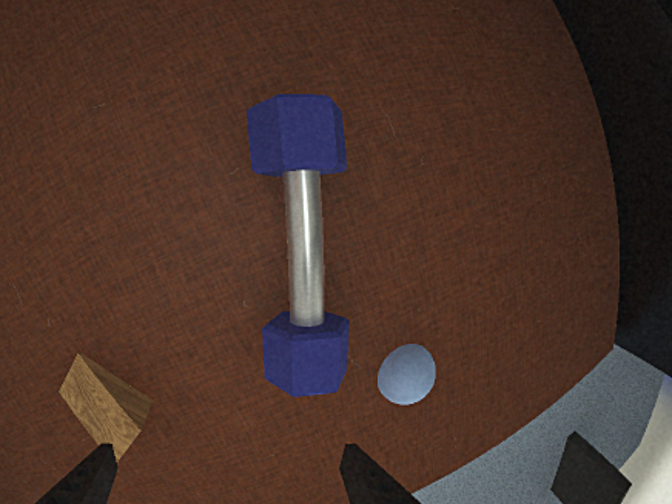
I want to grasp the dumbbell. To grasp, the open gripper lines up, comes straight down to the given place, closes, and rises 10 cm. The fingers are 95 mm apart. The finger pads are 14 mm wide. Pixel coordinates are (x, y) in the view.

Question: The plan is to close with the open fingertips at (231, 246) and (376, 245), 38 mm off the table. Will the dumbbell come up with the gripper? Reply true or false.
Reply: false
